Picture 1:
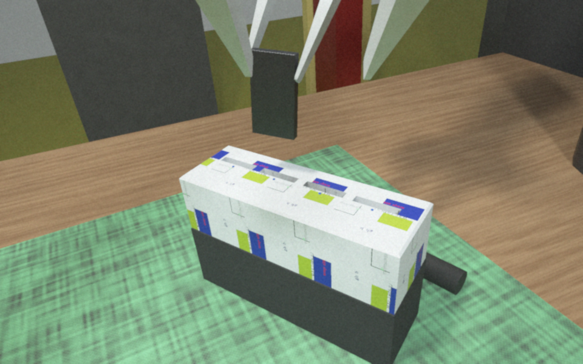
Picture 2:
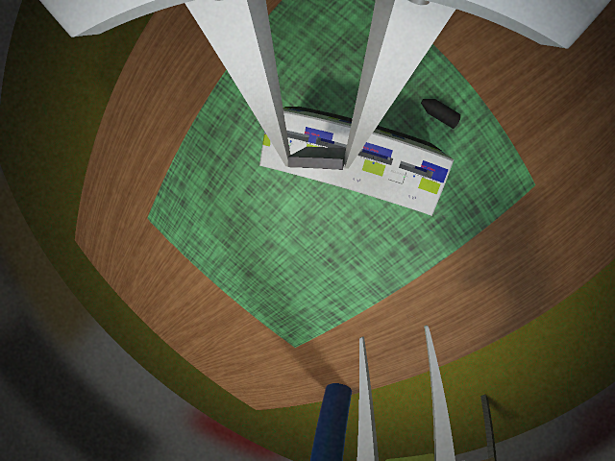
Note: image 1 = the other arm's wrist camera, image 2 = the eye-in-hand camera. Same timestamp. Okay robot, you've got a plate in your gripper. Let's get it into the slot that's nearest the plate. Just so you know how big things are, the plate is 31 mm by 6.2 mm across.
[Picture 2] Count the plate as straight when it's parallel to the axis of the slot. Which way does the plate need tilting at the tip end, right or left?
Right
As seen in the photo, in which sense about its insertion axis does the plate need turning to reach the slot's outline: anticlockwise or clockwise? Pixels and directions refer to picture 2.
clockwise
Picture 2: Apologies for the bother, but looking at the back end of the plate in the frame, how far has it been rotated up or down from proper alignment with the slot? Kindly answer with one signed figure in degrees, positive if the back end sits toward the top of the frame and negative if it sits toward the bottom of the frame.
+3°
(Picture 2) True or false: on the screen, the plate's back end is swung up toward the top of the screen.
True
